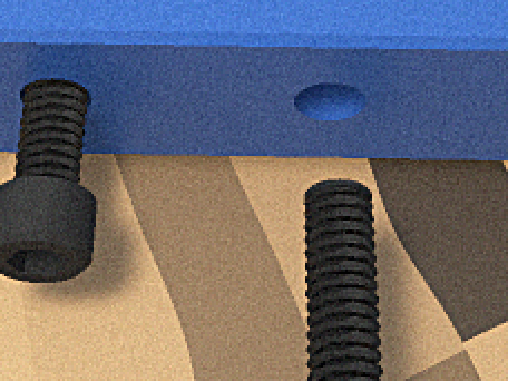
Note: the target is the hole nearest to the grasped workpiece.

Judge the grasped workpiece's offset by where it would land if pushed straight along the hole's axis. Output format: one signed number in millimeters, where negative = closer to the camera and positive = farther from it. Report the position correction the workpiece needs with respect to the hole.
5.3
